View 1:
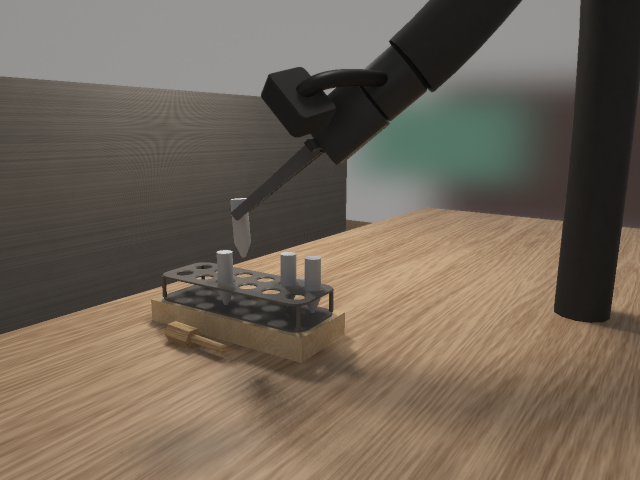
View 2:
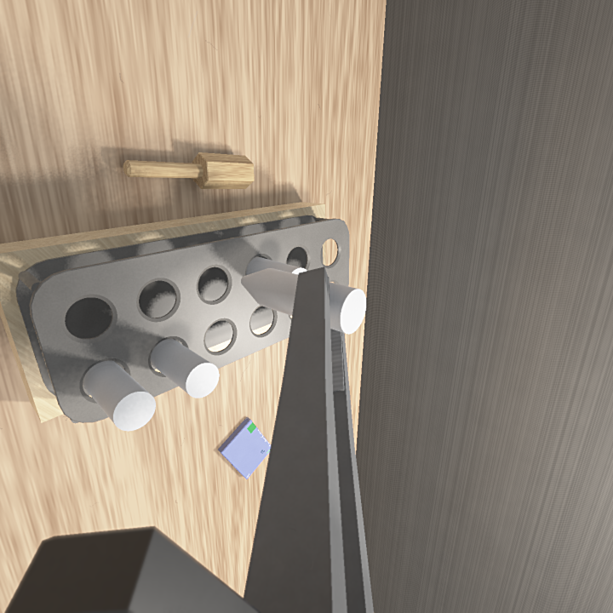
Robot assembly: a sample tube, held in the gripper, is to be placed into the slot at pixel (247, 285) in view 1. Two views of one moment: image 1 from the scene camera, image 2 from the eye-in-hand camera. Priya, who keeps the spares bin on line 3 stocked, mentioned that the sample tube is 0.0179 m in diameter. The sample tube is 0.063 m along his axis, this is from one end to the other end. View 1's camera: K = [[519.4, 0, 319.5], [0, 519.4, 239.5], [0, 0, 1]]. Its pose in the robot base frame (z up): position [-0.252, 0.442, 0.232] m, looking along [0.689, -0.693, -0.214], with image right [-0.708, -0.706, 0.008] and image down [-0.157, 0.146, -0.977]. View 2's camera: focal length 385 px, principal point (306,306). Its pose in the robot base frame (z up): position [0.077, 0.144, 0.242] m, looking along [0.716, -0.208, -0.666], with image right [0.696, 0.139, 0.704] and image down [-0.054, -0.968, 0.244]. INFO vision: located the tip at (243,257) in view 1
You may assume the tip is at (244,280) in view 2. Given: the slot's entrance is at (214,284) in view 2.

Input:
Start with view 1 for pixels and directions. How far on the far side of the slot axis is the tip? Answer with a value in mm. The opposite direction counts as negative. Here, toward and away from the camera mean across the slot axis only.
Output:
-11.9

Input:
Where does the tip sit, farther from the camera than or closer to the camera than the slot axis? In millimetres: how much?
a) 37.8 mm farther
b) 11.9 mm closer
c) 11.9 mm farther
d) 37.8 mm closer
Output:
b

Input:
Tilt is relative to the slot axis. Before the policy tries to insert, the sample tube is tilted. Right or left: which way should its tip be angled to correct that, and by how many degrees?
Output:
Left, 4 degrees

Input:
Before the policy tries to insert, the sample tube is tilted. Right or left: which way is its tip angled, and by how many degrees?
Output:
Right, 4 degrees

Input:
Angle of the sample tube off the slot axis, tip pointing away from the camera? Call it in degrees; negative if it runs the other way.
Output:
-4

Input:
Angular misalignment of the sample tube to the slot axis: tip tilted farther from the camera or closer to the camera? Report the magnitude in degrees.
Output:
closer, 4 degrees
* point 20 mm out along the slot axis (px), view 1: (247,268)
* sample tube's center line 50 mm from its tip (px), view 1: (239,211)
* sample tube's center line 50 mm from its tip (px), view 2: (326,304)
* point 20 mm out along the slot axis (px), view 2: (235,292)
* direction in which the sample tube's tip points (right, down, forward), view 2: [-0.77, -0.23, 0.60]
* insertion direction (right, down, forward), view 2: [-0.70, -0.24, 0.67]
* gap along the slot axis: 36.4 mm
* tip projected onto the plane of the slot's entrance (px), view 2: (204,267)
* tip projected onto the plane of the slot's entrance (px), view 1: (244,289)
